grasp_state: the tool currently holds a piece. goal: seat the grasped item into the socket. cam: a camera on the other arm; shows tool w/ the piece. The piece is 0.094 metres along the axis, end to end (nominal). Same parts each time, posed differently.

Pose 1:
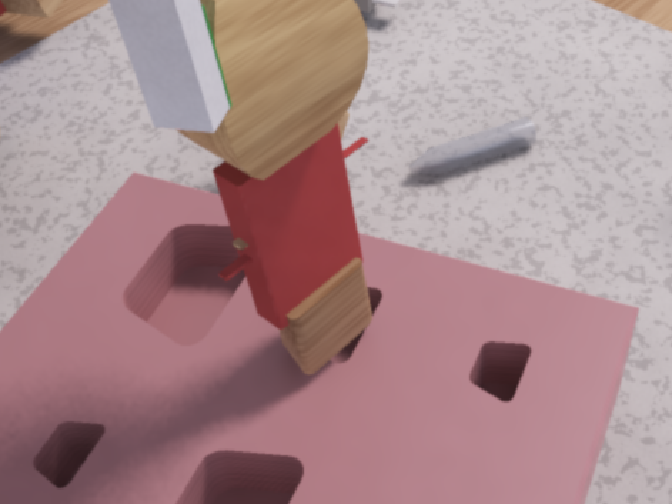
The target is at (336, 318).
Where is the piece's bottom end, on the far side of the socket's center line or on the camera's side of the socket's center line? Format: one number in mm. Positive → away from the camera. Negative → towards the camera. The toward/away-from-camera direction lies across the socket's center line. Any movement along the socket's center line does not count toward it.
-6.3
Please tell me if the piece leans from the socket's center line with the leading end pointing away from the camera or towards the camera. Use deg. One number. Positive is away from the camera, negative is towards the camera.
-3
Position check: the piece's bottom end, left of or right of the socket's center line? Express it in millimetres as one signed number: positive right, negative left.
-3.7
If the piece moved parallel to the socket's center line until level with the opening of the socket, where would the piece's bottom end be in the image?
(324, 340)
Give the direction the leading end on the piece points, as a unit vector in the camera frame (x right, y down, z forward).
[0.14, 0.69, 0.71]

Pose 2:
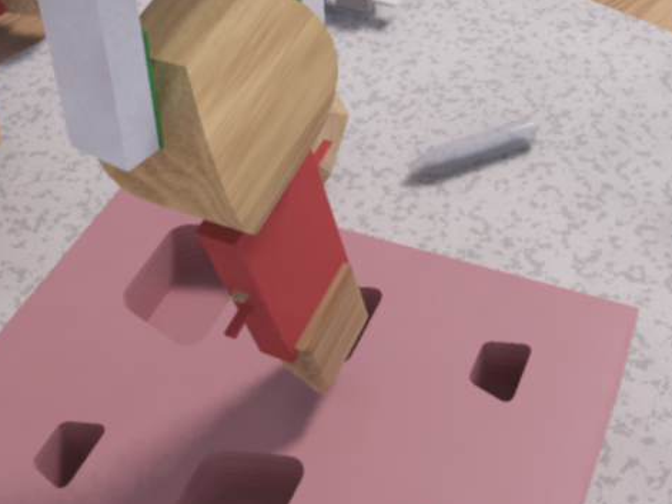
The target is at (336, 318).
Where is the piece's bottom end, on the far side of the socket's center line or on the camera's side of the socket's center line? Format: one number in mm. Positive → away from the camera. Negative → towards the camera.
-15.7
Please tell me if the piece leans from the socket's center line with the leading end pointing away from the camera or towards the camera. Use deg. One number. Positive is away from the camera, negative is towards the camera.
6
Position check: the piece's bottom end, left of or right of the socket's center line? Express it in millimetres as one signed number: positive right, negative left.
-4.1
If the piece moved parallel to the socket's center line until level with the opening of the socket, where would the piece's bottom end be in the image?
(326, 373)
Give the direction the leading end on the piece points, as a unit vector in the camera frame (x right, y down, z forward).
[0.18, 0.56, 0.81]

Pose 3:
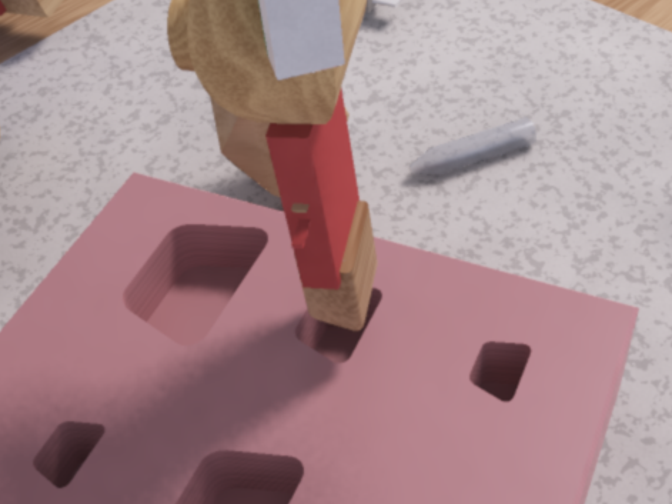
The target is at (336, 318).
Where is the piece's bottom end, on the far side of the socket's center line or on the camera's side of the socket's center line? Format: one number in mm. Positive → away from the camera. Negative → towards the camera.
-1.6
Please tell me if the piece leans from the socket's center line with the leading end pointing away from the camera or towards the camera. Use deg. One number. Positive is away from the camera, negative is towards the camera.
-1
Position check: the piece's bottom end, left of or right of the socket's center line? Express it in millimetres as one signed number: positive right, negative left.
2.2
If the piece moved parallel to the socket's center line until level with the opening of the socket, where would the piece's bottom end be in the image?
(346, 322)
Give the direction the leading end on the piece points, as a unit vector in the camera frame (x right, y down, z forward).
[0.12, 0.68, 0.73]

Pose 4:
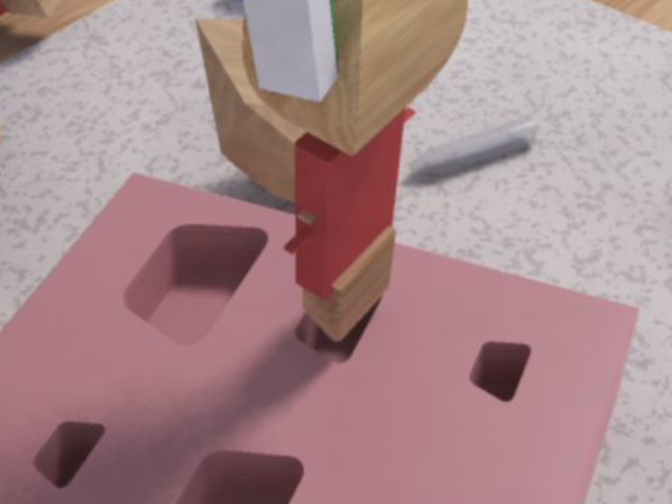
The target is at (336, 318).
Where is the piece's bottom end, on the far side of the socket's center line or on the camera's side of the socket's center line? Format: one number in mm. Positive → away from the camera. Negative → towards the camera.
-0.7
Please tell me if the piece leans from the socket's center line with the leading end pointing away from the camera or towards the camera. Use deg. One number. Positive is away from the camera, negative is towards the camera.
3
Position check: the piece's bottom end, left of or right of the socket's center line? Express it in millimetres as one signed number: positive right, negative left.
1.9
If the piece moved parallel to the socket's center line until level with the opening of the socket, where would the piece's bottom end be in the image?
(344, 319)
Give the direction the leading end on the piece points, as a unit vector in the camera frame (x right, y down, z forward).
[-0.04, 0.63, 0.77]

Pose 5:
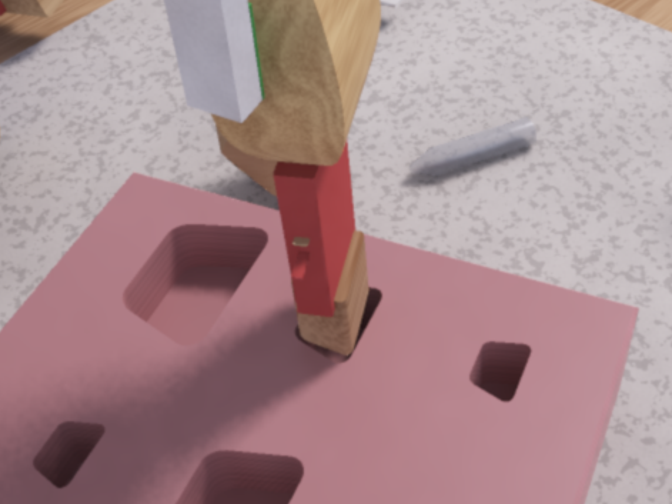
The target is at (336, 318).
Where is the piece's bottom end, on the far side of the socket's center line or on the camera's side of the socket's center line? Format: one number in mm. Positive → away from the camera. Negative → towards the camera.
0.0
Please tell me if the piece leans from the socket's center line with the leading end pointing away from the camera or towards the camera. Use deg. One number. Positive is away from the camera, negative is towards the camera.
0
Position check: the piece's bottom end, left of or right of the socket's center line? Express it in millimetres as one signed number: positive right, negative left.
-0.6
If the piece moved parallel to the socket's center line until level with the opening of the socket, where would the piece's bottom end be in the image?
(334, 318)
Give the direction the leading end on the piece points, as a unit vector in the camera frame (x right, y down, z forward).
[0.07, 0.67, 0.74]

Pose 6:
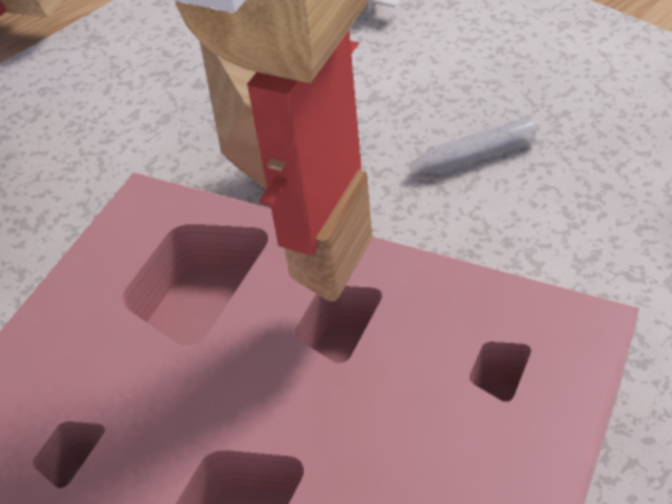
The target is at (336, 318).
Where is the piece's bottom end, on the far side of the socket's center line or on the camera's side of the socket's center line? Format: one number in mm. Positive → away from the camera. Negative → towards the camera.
0.0
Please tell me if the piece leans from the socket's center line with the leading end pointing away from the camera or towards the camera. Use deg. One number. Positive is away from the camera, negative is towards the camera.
0
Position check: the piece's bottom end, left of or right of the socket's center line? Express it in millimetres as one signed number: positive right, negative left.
0.0
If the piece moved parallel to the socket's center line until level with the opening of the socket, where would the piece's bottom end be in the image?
(336, 318)
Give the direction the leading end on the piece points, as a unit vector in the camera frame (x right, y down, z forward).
[0.07, 0.67, 0.74]

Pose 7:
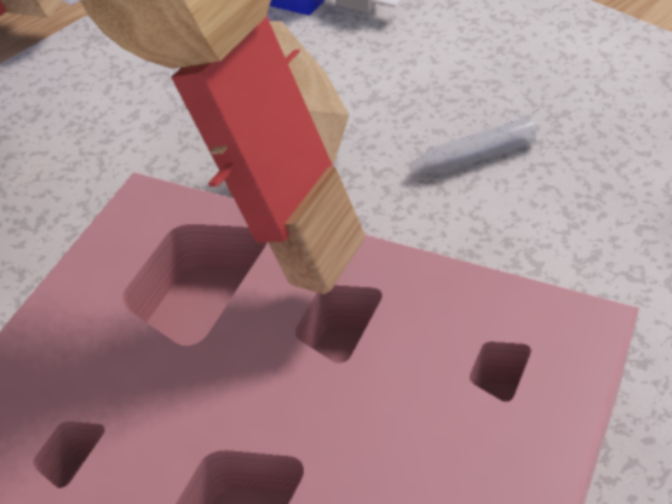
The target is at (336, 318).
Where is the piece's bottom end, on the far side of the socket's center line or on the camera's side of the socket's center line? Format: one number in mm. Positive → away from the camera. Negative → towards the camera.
4.9
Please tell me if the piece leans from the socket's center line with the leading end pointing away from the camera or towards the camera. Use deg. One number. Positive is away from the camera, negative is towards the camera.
-16
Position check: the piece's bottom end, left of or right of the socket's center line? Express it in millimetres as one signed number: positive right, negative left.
-0.9
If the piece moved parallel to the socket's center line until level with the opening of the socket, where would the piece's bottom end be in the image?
(330, 303)
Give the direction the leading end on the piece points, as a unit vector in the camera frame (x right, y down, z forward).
[0.36, 0.77, 0.52]

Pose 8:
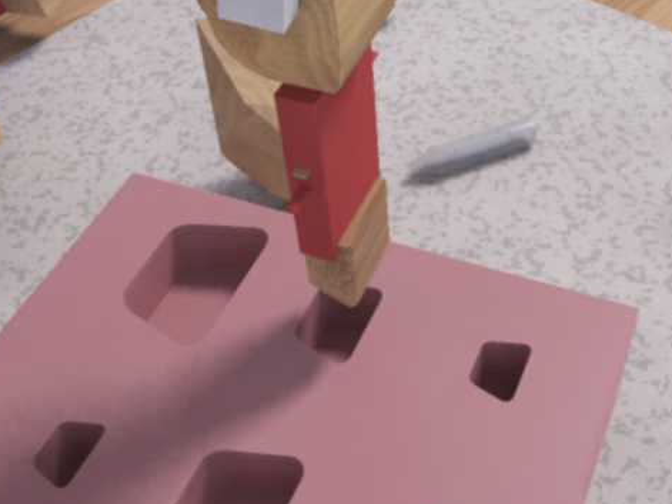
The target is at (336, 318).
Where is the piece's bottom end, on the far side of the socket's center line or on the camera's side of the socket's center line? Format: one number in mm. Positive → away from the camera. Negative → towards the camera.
1.0
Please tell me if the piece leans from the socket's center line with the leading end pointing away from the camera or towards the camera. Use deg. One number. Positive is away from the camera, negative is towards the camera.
0
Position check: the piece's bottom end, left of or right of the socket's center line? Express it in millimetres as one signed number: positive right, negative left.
4.0
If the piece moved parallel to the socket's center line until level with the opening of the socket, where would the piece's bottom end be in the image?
(352, 312)
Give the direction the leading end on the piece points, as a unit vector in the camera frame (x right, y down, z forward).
[0.07, 0.67, 0.74]
